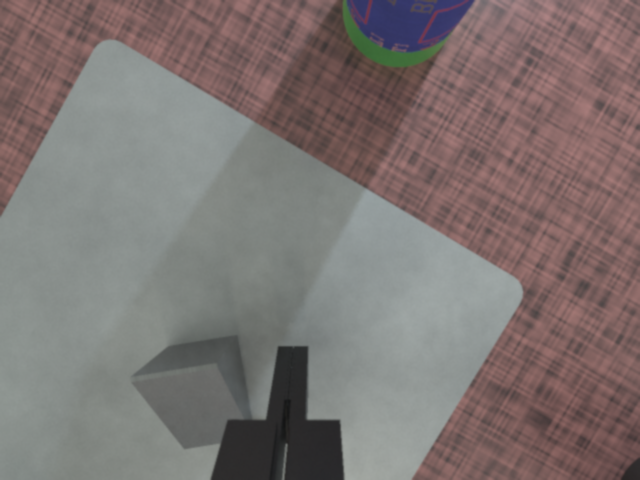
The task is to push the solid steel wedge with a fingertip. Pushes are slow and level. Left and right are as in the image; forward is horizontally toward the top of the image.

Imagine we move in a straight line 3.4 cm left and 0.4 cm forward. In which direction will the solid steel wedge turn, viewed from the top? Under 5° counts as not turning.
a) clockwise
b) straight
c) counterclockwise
c

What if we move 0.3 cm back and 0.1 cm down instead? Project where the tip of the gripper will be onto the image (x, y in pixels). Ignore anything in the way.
(293, 373)

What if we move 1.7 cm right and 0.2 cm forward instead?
(333, 362)

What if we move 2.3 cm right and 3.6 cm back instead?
(346, 445)
